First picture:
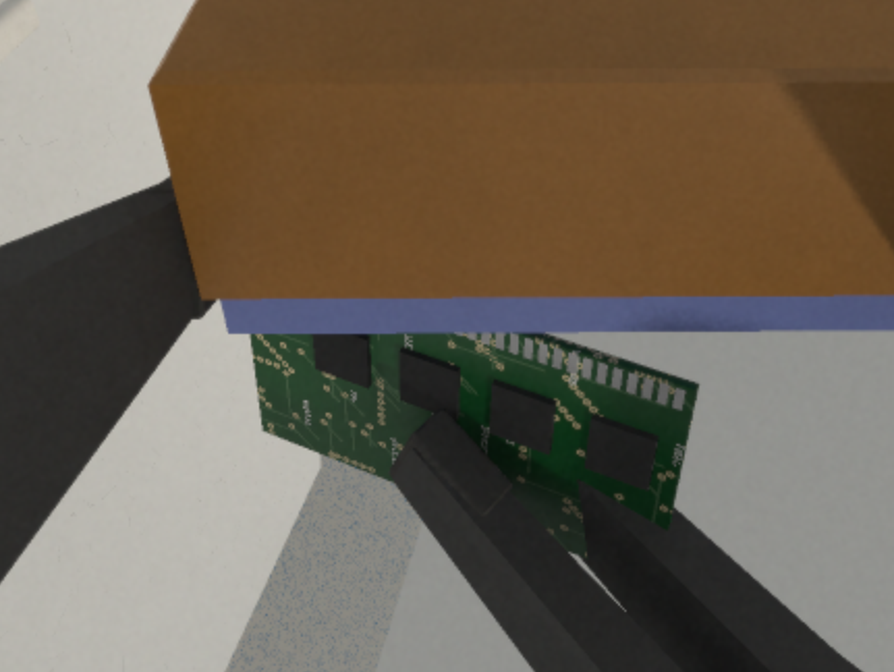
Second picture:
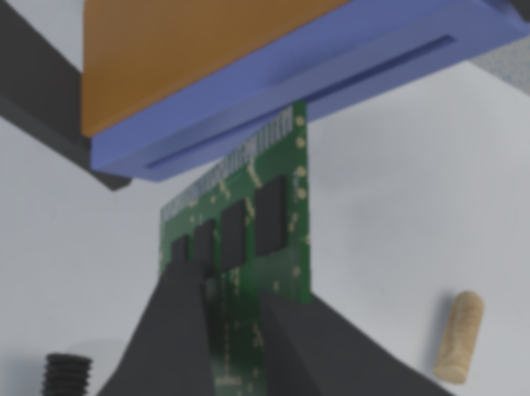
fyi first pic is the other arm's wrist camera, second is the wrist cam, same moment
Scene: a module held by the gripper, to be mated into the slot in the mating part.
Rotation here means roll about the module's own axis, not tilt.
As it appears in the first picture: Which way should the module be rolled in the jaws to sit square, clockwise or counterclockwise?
Clockwise

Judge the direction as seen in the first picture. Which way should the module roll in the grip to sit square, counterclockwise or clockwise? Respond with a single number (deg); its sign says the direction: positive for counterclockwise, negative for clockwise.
-18

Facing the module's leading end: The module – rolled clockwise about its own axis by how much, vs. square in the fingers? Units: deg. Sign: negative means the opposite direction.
-18

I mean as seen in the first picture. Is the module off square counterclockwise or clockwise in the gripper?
Counterclockwise
